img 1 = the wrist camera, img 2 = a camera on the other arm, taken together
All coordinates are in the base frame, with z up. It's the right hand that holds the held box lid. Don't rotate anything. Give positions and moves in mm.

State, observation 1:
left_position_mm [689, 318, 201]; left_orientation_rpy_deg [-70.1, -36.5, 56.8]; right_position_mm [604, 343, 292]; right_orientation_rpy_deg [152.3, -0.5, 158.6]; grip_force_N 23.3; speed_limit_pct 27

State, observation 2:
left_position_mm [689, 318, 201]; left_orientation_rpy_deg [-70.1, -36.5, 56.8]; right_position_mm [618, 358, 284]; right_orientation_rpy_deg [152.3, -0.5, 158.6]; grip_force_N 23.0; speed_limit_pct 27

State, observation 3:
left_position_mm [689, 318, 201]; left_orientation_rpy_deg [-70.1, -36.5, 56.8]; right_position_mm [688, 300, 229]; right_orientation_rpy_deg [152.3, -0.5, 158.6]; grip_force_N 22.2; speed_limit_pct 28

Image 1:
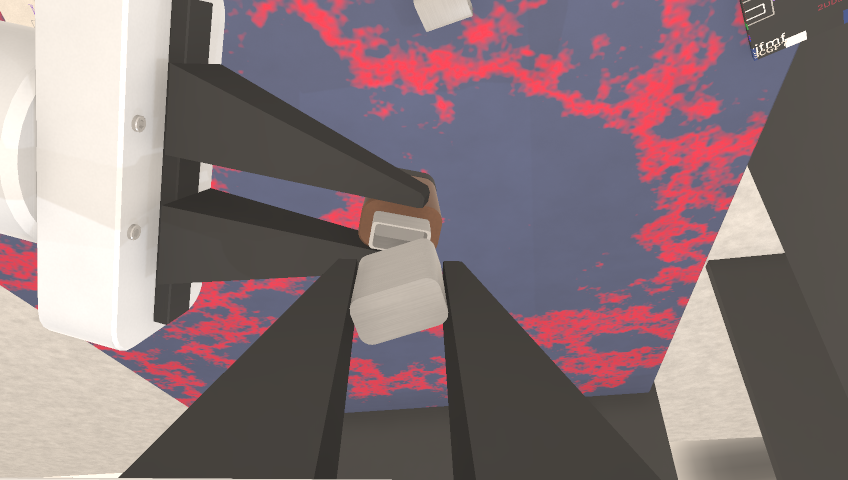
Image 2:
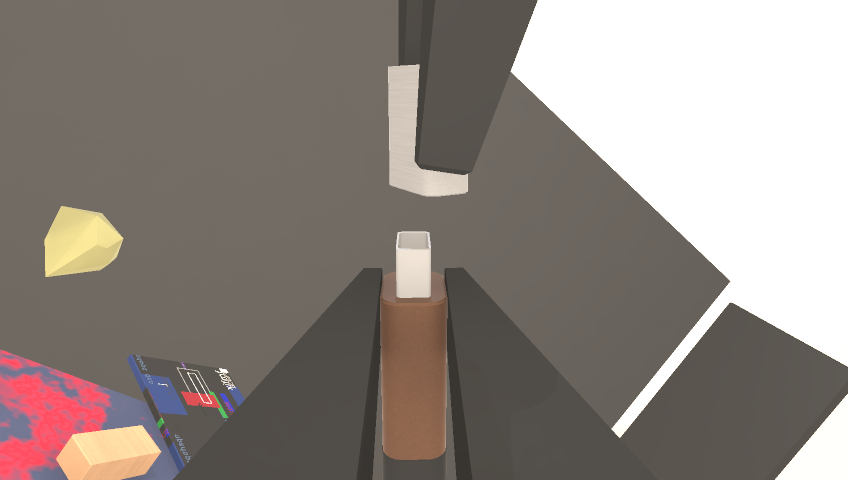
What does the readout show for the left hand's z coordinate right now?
201
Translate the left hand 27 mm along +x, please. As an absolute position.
[716, 318, 201]
